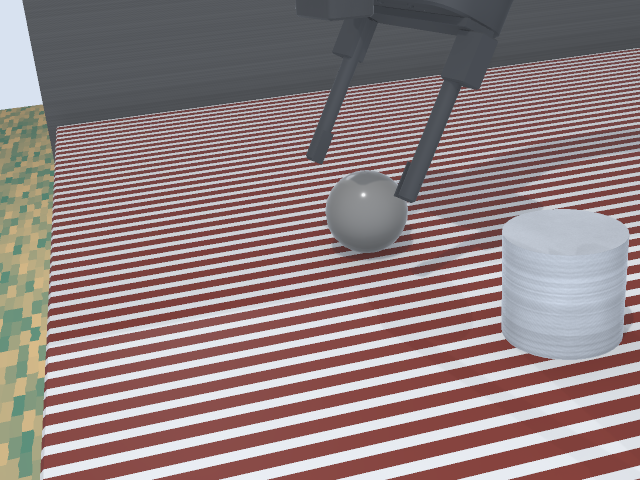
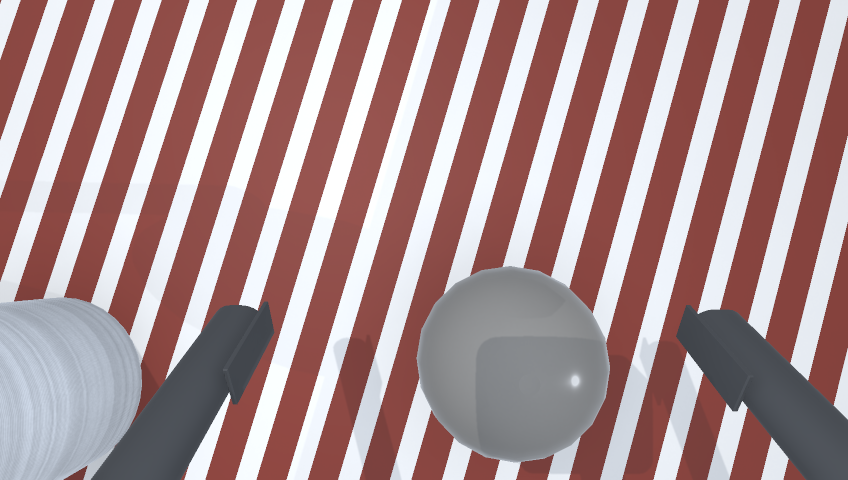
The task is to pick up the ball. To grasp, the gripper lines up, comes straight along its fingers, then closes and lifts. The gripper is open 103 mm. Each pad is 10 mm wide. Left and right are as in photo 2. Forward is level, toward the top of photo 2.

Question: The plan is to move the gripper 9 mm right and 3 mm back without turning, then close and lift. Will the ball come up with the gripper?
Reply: No.
